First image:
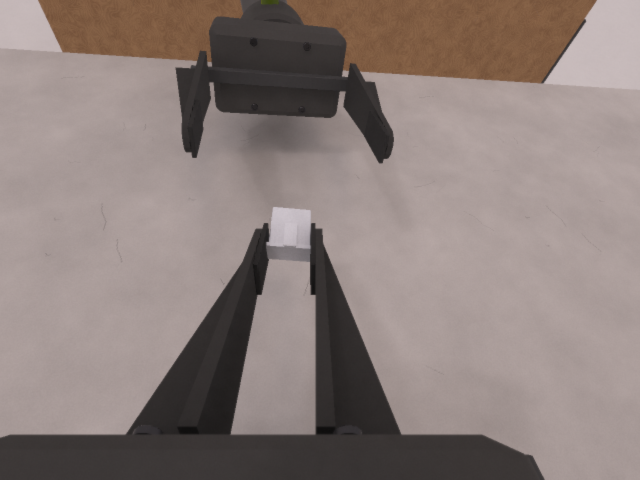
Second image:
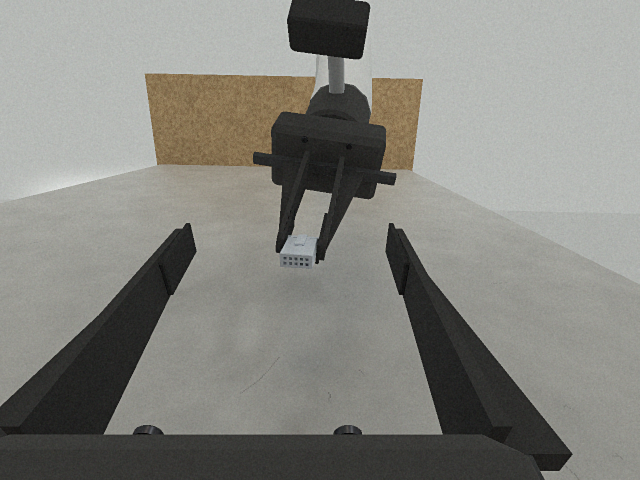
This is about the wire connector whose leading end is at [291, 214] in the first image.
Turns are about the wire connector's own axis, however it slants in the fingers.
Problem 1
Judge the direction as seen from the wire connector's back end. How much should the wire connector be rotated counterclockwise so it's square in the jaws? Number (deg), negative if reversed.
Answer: 7
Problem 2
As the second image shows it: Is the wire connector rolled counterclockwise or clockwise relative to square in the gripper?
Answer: counterclockwise
